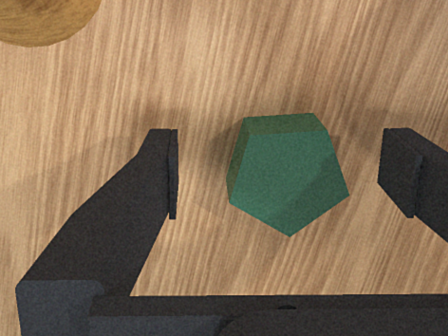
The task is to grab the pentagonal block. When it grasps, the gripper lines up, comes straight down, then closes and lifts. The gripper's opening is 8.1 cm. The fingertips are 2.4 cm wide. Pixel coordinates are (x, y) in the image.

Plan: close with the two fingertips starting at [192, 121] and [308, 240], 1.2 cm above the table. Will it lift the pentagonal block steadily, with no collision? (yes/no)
yes
